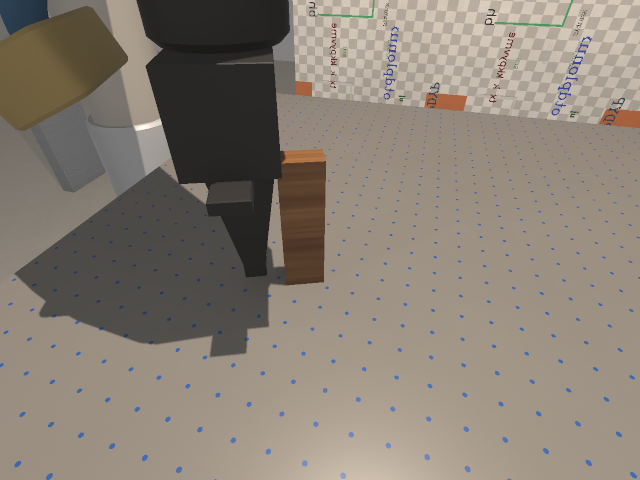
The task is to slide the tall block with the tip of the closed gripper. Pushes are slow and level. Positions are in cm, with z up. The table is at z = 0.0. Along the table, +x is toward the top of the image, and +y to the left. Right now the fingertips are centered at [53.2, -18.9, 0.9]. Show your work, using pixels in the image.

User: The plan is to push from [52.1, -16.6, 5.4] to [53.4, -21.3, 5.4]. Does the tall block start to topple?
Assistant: Center of mass: [302, 224]
Path: [194, 216] to [295, 201]
The push is 5.4 cm up, and the edge of the base is 1.2 cm past the center of mass.
Tipping takes table friction over about 0.2, and most tables have more.
Answer: Yes
